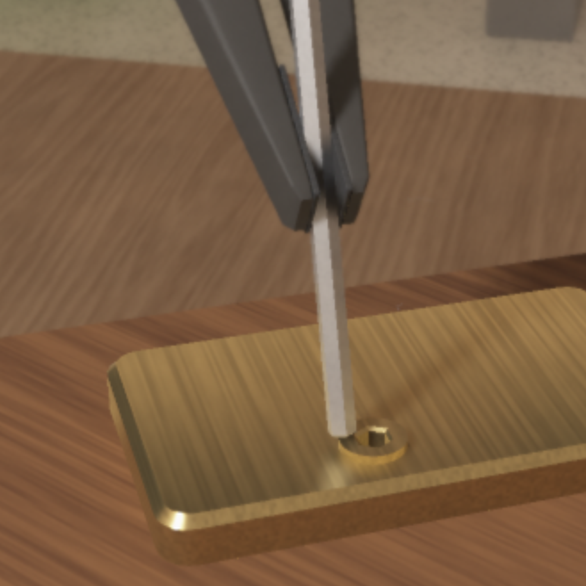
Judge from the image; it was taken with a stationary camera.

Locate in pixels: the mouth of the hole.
[373, 436]
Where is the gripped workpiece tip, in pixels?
[342, 433]
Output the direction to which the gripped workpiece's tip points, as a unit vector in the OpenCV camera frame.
[0.07, 0.97, 0.22]
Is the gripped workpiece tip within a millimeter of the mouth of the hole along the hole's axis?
yes
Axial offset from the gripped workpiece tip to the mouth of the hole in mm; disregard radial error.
1 mm
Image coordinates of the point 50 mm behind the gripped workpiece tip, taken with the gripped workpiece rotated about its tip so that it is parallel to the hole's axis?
[341, 112]
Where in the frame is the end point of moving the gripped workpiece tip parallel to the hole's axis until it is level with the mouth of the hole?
[342, 437]
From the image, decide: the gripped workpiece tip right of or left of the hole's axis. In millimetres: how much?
left, 4 mm
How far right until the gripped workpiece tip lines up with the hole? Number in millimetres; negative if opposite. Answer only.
4
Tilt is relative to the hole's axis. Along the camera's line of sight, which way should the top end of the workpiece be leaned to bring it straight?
Toward the camera
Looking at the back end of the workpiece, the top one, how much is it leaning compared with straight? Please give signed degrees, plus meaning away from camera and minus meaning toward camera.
+15.1°
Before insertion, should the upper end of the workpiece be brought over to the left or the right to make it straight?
right
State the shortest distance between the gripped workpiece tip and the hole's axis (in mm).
4 mm
